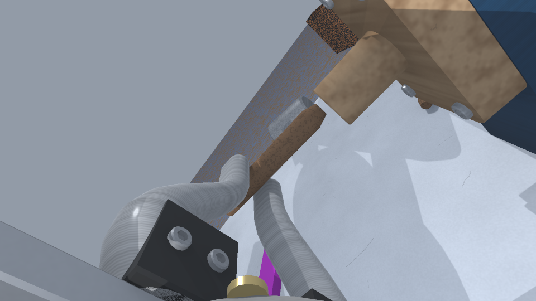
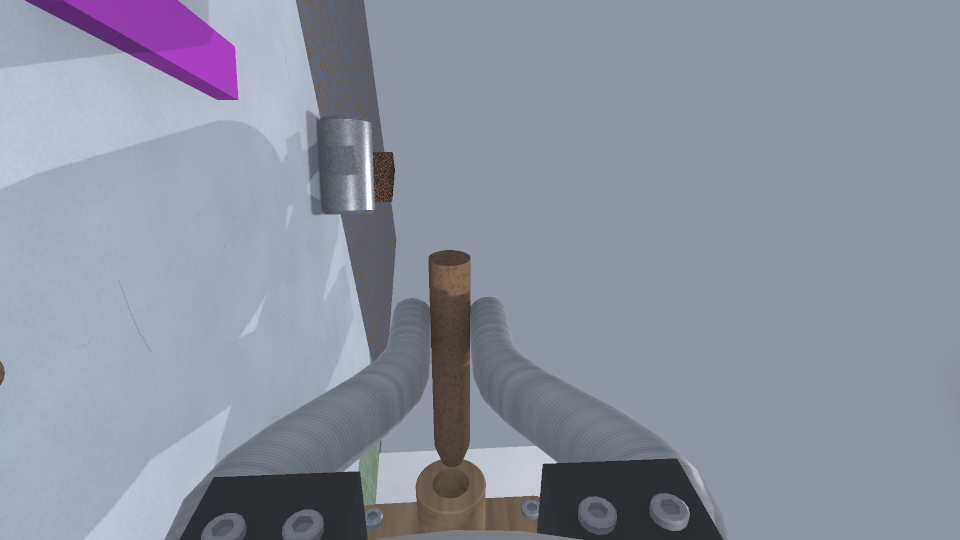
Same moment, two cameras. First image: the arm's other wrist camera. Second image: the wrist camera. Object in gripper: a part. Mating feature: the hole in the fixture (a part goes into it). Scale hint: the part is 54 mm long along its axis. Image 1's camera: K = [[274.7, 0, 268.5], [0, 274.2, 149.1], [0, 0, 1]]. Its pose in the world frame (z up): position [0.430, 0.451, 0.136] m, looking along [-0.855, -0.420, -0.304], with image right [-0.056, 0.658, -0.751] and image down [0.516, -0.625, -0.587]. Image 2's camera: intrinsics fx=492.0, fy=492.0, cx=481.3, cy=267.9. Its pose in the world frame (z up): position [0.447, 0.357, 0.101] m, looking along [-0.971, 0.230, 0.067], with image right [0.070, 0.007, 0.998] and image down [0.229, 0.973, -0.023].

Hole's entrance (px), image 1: [331, 108]
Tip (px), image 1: [321, 108]
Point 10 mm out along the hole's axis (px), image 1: [310, 129]
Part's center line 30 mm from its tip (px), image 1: [265, 166]
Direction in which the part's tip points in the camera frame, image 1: [0.66, -0.70, -0.26]
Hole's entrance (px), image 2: [450, 483]
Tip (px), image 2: [452, 458]
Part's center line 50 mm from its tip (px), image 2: [449, 276]
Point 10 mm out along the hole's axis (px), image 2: [450, 451]
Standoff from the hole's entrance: 3 mm
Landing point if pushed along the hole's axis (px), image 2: [452, 466]
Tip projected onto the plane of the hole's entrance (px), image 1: [326, 103]
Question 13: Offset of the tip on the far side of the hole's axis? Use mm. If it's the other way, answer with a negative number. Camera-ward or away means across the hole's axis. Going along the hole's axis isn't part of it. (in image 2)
5
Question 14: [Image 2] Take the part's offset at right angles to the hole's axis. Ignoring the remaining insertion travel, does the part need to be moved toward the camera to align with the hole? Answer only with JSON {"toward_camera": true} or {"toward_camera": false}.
{"toward_camera": true}
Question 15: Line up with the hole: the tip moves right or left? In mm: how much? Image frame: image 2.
Left, 1 mm
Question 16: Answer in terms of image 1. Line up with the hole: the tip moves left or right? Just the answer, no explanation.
Right
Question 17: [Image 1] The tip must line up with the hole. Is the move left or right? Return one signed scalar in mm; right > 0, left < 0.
2
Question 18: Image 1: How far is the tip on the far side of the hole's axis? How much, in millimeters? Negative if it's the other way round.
5
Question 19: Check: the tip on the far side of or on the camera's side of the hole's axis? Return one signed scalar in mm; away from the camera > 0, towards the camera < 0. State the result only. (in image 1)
5
